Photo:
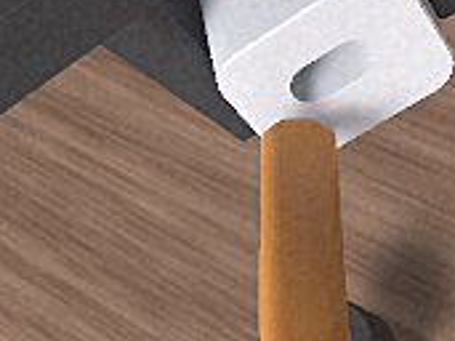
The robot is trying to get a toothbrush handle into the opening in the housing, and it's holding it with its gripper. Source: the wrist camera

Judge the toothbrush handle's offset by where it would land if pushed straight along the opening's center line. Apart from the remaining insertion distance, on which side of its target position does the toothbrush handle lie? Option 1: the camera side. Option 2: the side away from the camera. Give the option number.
2
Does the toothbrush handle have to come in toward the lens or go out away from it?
in
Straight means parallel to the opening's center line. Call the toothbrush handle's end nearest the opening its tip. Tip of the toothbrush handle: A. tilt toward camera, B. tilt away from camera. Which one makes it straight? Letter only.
A
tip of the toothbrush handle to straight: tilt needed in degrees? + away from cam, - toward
-12°
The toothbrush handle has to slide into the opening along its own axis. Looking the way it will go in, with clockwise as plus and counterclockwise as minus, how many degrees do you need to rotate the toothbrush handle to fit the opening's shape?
-36°
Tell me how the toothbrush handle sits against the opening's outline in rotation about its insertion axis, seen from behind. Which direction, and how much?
Clockwise, 36 degrees
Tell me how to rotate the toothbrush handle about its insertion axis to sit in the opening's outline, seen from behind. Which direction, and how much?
Counterclockwise, 36 degrees
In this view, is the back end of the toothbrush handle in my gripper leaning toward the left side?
Yes
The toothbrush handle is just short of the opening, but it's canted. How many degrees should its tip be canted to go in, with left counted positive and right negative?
+7°
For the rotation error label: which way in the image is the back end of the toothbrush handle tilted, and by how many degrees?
Left, 7°
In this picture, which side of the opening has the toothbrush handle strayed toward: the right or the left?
It has strayed toward the left.
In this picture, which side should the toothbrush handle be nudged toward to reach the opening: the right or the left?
It should be nudged toward the right.
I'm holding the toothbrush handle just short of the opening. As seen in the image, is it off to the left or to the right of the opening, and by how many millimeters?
To the left, 7.9 mm
